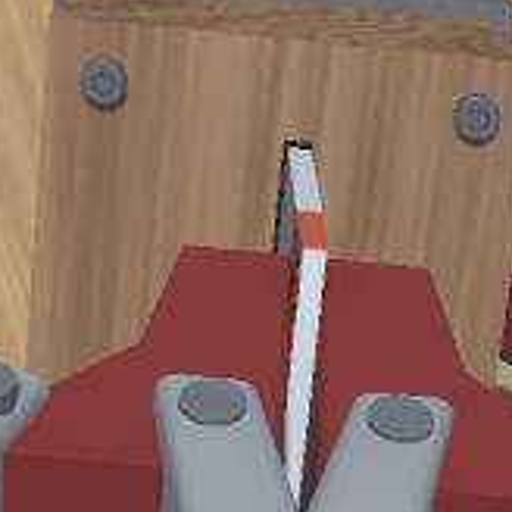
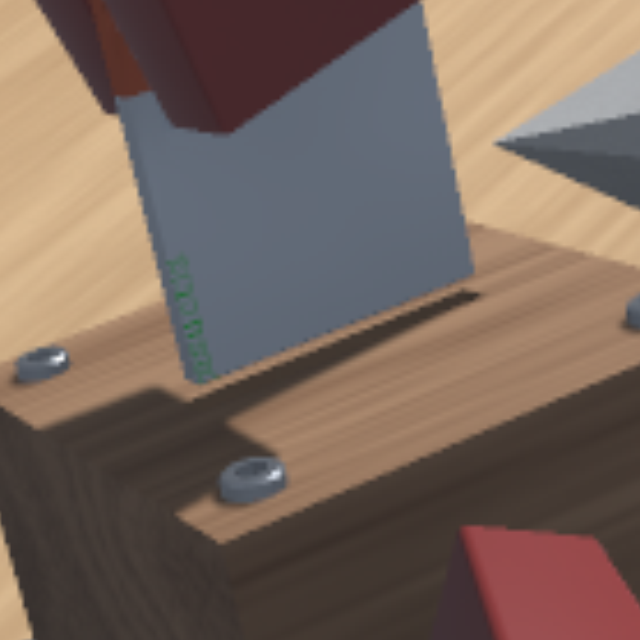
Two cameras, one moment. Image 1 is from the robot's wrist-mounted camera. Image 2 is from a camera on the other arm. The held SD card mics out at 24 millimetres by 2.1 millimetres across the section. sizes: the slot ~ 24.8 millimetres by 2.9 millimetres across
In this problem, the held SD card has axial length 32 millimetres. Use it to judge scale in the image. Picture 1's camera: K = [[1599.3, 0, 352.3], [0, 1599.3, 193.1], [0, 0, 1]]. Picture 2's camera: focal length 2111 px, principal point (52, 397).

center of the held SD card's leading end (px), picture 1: (286, 269)
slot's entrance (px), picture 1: (285, 265)
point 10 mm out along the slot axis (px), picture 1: (289, 299)
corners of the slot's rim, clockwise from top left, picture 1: (283, 140), (313, 142), (287, 386), (258, 383)
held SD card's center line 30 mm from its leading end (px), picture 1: (297, 387)
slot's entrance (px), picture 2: (336, 348)
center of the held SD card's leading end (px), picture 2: (333, 327)
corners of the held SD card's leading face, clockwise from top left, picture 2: (185, 380), (460, 270), (475, 275), (198, 387)
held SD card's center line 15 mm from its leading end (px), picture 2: (290, 135)
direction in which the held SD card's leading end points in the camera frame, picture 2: [0.25, 0.91, 0.34]
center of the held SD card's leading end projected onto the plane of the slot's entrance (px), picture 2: (337, 348)
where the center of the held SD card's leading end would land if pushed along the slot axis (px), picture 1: (285, 264)

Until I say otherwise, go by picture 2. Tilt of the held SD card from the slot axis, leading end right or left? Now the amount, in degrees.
0 deg
